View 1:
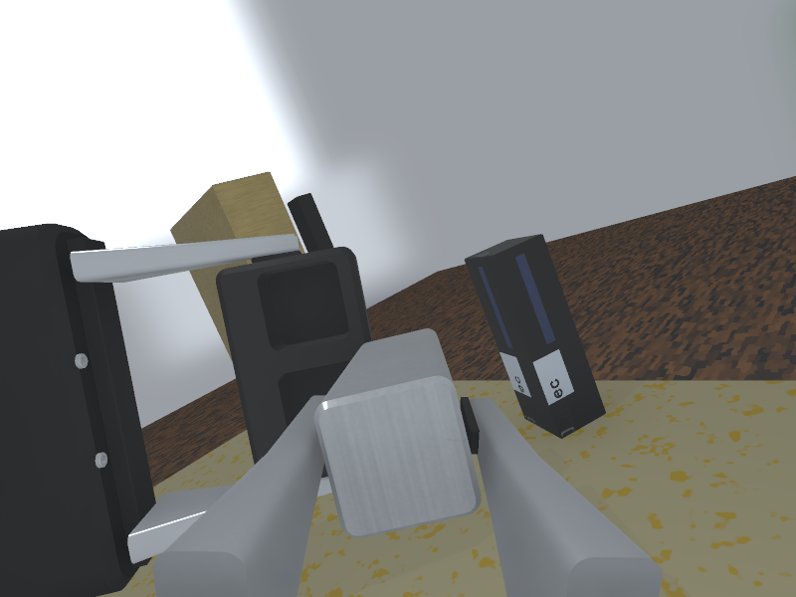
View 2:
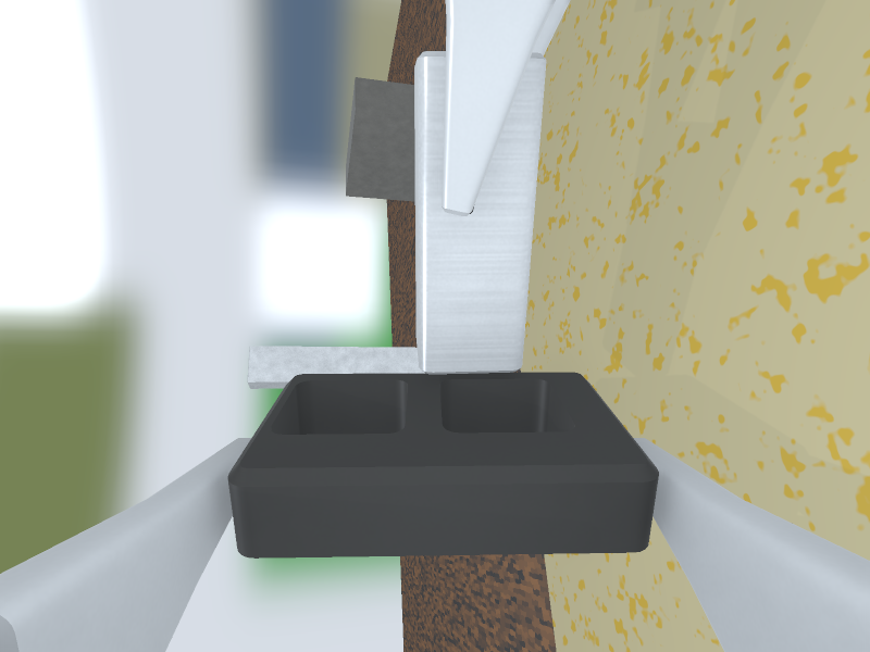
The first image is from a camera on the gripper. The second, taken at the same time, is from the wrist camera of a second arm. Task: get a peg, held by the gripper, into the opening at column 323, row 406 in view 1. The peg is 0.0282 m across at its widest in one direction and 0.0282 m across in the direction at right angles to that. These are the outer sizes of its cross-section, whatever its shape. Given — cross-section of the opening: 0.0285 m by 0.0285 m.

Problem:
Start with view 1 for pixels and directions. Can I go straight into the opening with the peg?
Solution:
No. Tilt the peg's rear end 5° to the right, pivoting on its leading end. Turn it 3° clockwise, as seen from its rear end. Shift the peg 29.2 mm to the left and 11.7 mm toward the bottom of the picture. Then push it straight in.

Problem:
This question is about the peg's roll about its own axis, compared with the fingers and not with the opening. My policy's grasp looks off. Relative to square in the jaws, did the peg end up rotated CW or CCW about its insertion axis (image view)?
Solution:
CCW

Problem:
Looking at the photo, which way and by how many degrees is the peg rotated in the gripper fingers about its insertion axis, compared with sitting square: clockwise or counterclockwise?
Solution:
counterclockwise, 15°
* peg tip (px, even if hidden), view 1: (405, 373)
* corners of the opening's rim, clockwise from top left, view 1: (276, 375), (355, 359), (370, 436), (292, 452)
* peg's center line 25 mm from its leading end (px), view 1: (403, 391)
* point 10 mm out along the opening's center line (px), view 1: (320, 414)
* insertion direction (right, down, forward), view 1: [-0.05, -0.04, 1.00]
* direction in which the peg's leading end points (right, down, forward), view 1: [0.04, -0.06, 1.00]
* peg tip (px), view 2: (465, 353)
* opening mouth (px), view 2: (501, 402)
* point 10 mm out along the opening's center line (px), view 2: (503, 362)
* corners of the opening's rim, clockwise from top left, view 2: (438, 379), (547, 378), (579, 431), (443, 433)
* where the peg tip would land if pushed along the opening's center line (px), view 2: (465, 357)
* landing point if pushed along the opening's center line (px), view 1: (405, 372)
